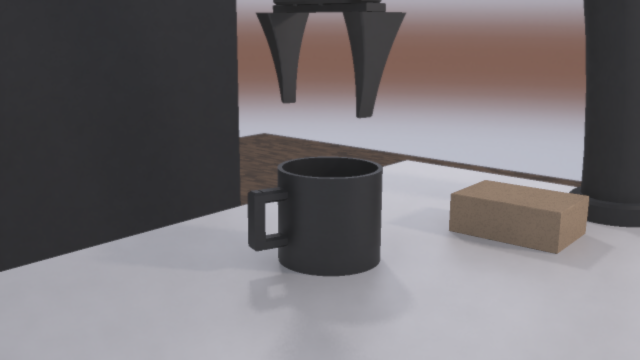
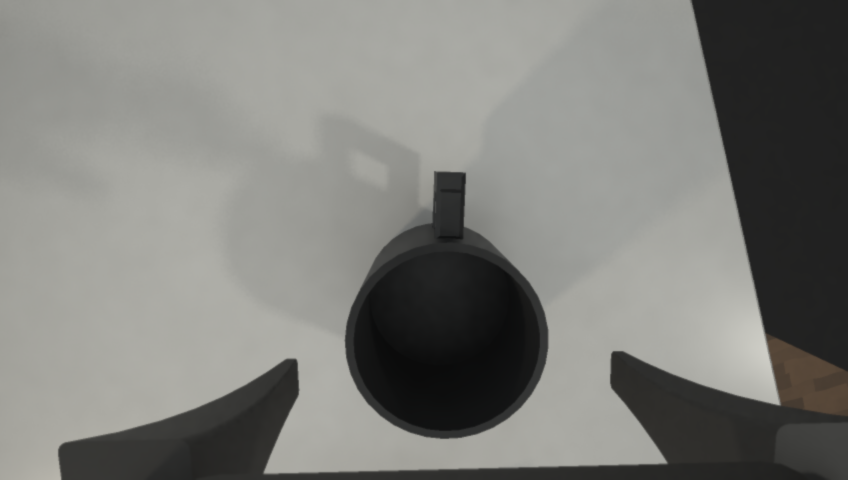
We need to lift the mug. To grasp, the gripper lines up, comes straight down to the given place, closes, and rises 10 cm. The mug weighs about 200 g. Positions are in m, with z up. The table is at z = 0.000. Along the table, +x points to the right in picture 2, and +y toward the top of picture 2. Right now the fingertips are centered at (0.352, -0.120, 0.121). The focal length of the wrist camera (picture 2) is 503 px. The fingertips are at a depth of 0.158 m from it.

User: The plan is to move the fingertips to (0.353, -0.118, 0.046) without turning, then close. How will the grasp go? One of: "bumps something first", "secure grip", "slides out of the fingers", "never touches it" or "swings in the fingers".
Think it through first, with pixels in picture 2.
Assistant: Open fingertips: (338, 307) and (551, 302)
Their height above the table: 0.046 m
Way in: clear.
The fingers overlap it by 0.029 m from their tips.
Width at the pads: 0.081 m
Once gripped, the pads press on it head-on.
Weight: about 200 g
Center of mass: (442, 301), 0.003 m horizontally from the middle of where it's gripped
The pads can hold that.
Answer: secure grip

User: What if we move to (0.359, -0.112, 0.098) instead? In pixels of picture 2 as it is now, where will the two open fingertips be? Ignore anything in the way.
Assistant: (333, 329) and (608, 322)

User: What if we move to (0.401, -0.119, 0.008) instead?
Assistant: (439, 289) and (622, 285)
